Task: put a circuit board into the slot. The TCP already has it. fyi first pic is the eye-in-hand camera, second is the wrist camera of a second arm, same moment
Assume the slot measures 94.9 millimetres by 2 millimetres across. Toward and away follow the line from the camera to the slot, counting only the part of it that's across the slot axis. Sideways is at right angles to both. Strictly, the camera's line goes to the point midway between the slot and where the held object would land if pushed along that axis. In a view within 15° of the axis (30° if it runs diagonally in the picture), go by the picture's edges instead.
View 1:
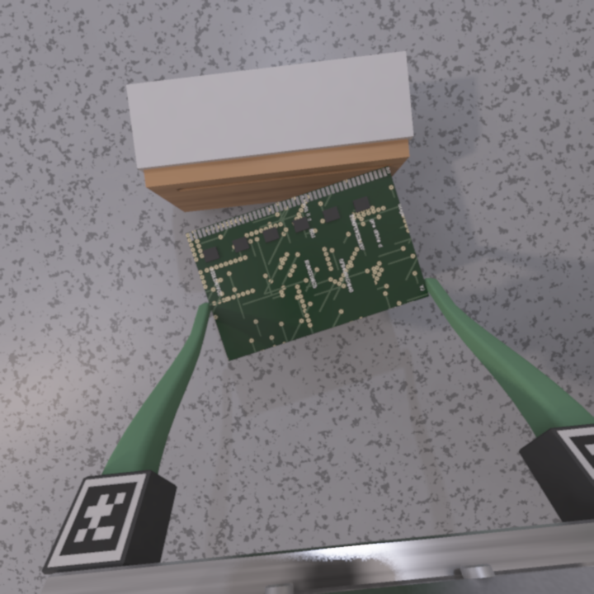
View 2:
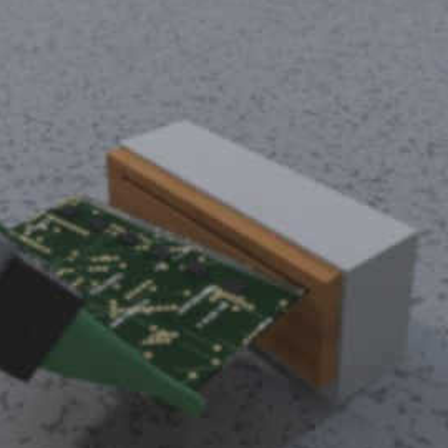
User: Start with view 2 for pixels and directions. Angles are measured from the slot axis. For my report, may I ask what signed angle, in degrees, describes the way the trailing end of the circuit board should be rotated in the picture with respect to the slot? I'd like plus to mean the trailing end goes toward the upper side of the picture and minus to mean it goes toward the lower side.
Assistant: +7°
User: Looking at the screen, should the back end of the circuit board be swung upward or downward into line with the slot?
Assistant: upward
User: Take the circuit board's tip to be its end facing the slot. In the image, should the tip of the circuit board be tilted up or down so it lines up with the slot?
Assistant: down
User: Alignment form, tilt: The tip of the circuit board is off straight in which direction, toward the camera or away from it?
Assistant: The tip is off straight by 10° away from the camera.
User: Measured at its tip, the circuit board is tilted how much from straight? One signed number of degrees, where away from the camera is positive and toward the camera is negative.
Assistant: +10°
